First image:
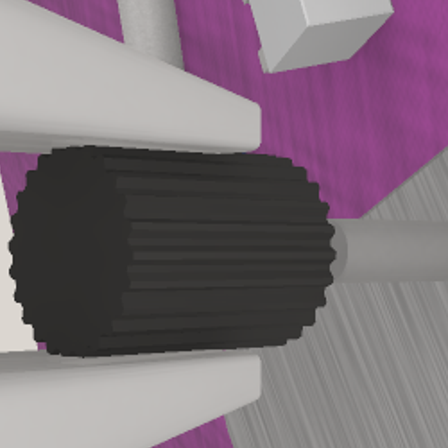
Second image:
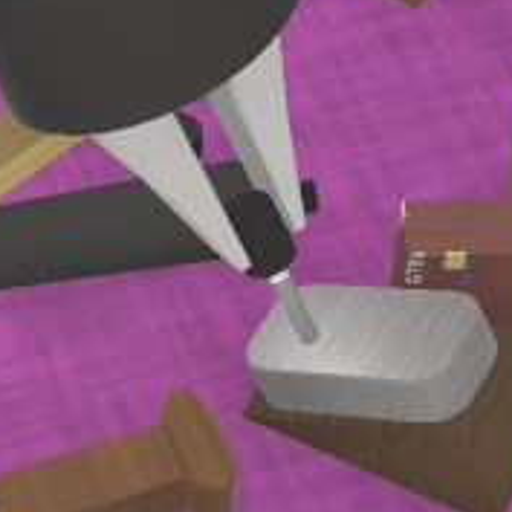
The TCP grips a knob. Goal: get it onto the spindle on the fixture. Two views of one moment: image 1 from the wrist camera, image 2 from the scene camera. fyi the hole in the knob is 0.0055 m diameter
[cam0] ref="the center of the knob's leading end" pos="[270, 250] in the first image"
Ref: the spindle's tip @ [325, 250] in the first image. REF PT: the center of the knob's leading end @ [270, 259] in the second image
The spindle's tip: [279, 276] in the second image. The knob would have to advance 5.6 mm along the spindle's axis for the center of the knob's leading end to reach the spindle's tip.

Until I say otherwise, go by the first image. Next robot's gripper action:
It's lined up and straight, so push it straight on.
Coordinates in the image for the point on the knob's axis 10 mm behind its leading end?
[159, 250]
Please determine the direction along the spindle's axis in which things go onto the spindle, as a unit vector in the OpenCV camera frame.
[0.62, 0.00, 0.78]
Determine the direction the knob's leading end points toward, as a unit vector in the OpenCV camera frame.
[0.62, 0.00, 0.78]
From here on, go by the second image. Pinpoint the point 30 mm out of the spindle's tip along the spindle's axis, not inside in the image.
[233, 187]
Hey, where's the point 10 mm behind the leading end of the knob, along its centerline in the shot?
[255, 230]
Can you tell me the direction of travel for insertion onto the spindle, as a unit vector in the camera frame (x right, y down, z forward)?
[0.39, 0.72, 0.58]
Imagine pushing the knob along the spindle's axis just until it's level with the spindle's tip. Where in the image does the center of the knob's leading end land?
[279, 276]
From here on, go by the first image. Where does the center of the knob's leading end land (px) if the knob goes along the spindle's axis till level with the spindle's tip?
[325, 250]
